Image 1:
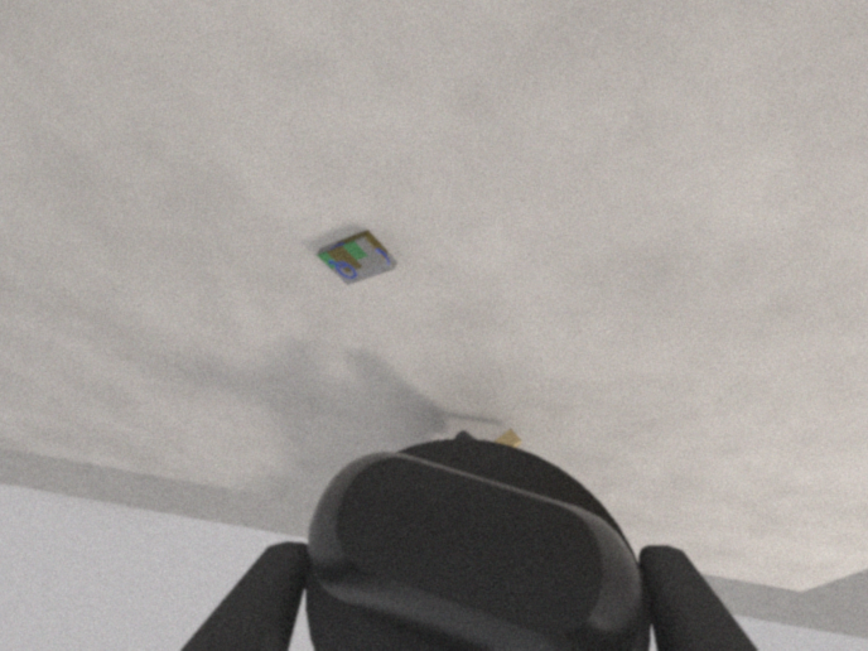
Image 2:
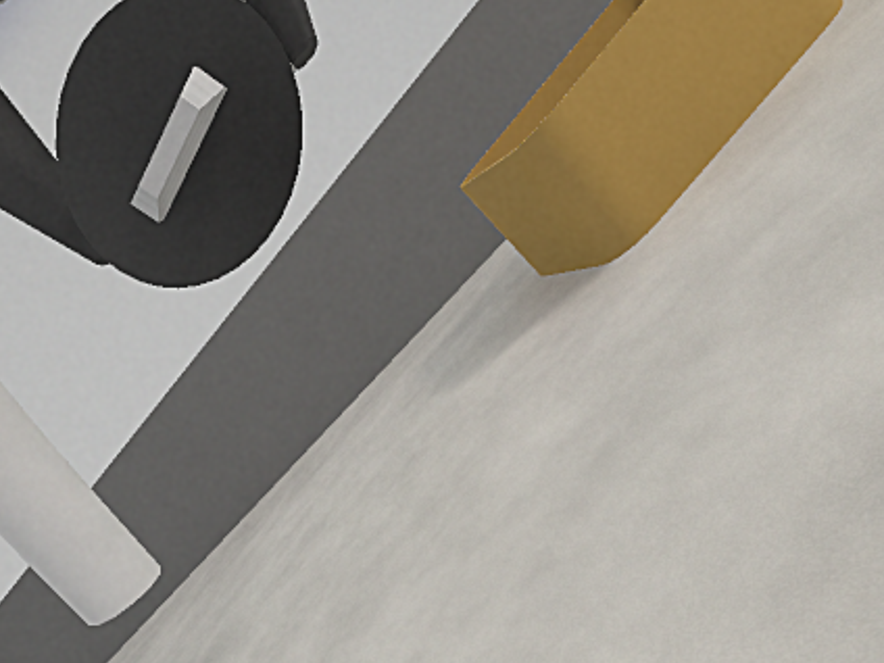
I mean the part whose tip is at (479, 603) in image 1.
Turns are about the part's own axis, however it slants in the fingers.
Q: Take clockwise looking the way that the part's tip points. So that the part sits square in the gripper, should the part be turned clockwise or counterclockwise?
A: counterclockwise

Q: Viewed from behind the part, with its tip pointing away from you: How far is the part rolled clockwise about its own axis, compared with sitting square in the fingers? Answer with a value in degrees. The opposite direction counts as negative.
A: 16

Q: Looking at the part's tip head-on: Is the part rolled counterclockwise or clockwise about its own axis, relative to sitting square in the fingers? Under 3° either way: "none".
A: counterclockwise
